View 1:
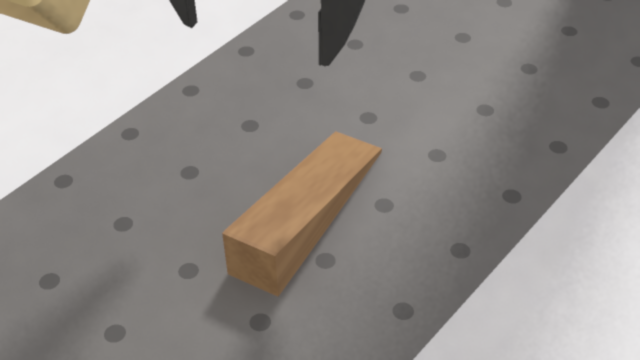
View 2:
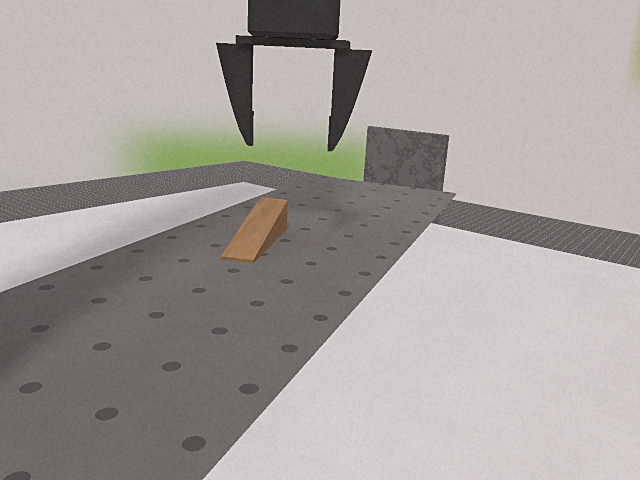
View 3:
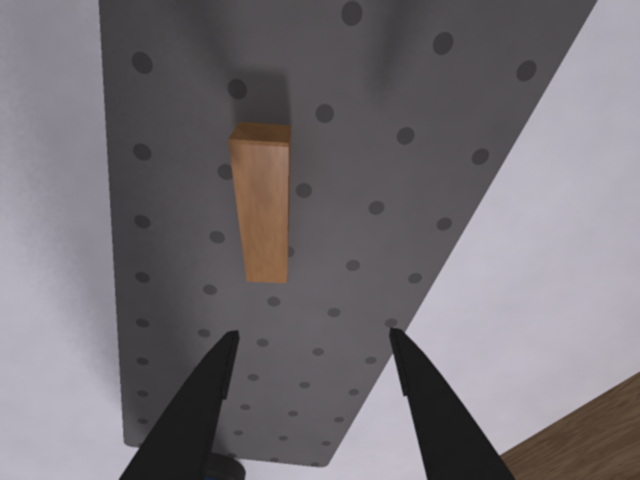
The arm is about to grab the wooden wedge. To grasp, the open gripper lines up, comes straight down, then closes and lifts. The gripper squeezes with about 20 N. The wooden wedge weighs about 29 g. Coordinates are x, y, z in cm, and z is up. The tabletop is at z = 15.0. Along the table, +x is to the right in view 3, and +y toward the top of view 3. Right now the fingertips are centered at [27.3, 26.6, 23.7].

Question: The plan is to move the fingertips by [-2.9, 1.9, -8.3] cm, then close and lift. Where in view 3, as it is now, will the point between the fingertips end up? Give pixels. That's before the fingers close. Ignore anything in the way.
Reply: [263, 202]

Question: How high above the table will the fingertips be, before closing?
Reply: 0.4 cm

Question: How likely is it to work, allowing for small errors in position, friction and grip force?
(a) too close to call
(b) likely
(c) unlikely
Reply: b

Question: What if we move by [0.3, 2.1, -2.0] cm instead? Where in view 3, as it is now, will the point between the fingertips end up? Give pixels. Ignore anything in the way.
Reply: [321, 264]

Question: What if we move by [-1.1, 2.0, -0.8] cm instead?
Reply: [286, 283]
